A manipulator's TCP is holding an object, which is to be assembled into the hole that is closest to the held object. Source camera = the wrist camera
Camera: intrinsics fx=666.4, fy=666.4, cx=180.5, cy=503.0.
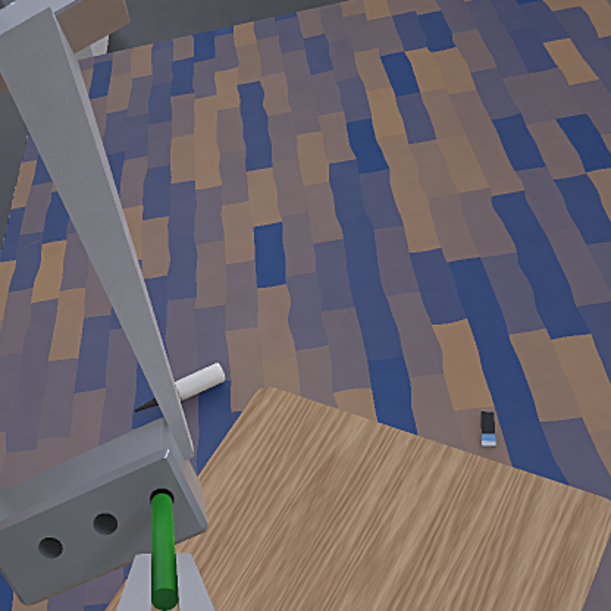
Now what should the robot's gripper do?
It's lined up and straight, so guide it straight in.

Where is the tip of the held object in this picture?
[161, 503]

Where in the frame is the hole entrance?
[161, 499]

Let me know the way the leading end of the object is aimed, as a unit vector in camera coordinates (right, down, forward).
[-0.04, -0.43, 0.90]

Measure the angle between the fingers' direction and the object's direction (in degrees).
0 deg

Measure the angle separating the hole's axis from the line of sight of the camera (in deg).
25 deg

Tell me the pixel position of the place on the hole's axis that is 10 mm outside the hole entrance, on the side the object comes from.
[162, 519]

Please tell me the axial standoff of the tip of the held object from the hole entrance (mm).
1.8 mm

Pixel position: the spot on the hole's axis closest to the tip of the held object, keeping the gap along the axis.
[161, 503]

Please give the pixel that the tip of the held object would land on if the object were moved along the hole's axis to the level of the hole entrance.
[161, 499]
